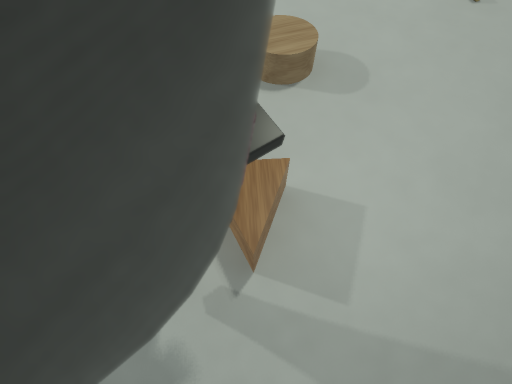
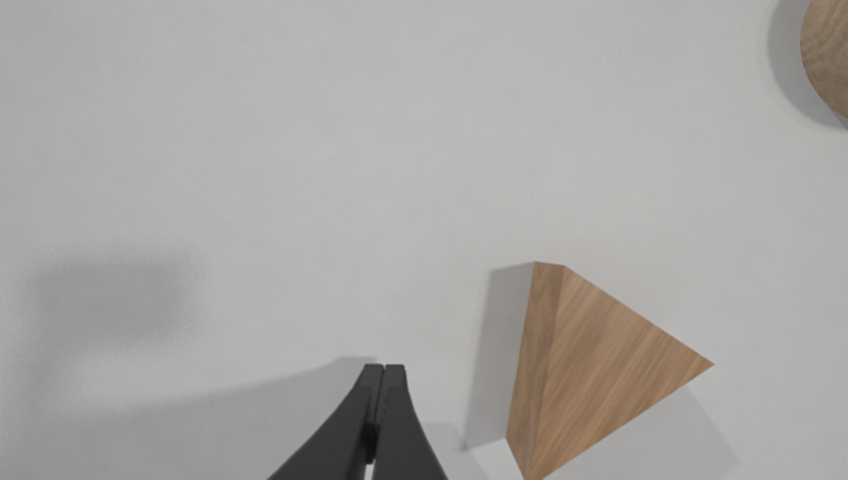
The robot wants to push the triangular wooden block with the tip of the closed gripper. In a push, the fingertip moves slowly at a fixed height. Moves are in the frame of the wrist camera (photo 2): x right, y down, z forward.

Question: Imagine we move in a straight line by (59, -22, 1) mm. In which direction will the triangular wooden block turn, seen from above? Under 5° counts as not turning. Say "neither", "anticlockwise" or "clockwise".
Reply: clockwise

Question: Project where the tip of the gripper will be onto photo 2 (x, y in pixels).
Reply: (563, 312)

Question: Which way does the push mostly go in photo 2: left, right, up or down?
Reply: right

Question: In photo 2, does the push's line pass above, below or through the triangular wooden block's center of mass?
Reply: Above it

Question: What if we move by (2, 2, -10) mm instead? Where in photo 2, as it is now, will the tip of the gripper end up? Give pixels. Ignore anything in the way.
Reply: (389, 397)

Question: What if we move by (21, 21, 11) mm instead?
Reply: (446, 429)

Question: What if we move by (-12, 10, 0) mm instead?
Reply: (347, 411)
